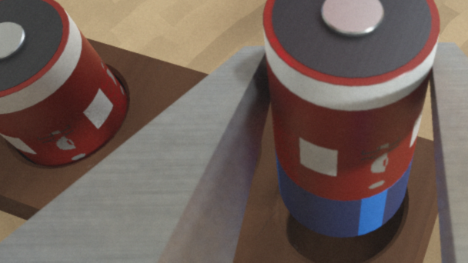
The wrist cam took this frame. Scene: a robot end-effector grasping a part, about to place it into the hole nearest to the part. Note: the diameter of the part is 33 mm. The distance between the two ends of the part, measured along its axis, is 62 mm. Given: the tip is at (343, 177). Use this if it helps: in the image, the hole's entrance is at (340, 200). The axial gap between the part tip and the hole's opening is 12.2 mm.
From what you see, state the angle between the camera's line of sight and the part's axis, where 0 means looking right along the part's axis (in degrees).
29°

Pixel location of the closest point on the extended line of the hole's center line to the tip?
(336, 183)

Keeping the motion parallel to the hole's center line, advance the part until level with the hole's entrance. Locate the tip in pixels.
(347, 194)

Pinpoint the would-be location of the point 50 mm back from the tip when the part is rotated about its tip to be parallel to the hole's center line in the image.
(320, 77)

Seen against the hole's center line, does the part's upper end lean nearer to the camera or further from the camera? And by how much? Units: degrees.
Further, 5°

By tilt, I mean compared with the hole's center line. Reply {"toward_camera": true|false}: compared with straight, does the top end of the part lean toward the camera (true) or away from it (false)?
{"toward_camera": false}

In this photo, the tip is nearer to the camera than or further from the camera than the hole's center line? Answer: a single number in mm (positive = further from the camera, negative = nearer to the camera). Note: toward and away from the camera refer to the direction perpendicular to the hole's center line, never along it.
1

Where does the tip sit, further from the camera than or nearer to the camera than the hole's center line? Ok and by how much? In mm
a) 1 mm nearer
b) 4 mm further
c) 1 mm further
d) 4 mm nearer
c

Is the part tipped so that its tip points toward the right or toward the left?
Its tip points toward the left.

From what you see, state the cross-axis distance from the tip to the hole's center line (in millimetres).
2 mm

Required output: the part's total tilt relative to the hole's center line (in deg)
9°
